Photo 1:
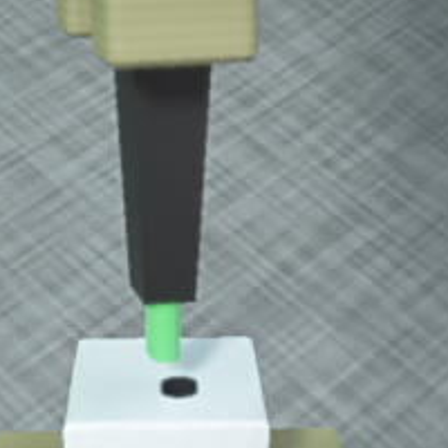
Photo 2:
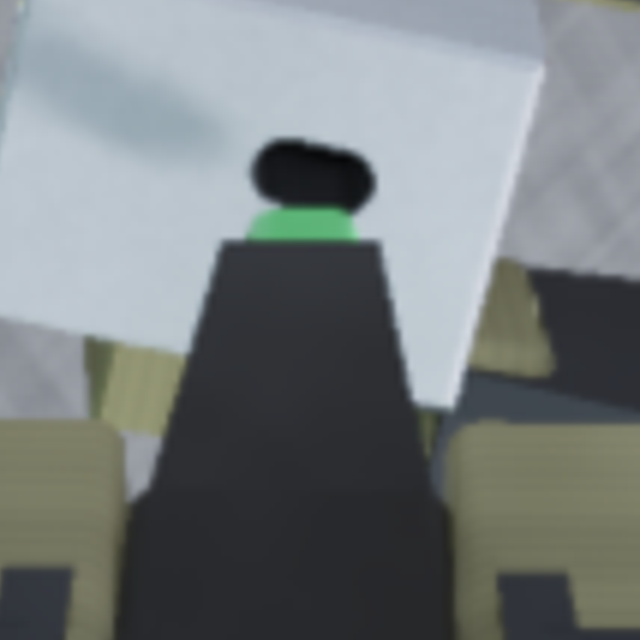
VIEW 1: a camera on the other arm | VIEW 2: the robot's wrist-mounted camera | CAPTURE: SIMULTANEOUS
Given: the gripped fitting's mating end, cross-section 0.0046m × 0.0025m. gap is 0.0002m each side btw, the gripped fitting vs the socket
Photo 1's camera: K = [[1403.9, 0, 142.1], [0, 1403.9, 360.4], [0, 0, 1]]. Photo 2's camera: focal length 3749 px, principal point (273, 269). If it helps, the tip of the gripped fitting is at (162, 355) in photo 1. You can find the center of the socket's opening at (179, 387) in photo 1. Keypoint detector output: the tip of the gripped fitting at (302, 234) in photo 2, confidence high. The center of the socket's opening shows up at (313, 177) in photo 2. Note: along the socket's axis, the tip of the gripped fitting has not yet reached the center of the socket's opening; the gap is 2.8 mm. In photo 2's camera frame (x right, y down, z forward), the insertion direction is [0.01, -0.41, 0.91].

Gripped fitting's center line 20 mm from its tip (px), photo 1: (160, 115)
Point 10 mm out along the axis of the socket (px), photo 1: (178, 273)
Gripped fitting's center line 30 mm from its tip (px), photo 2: (288, 590)
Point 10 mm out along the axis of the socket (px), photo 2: (313, 278)
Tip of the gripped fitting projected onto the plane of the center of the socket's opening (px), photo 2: (302, 207)
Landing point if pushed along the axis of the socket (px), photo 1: (163, 386)
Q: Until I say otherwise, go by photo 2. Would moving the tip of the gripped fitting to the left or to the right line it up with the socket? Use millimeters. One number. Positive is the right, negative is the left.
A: 0.4
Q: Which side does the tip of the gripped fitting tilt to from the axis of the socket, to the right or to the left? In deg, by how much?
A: Right, 1 degree
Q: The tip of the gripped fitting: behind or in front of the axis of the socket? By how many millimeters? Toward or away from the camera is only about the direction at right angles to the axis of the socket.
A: Behind, 1.3 mm
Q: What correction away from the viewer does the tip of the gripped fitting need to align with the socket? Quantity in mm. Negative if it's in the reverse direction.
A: -1.3
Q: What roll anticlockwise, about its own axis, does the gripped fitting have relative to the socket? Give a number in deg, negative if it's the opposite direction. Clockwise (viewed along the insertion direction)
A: 12
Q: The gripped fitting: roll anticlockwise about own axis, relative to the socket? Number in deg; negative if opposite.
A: 12
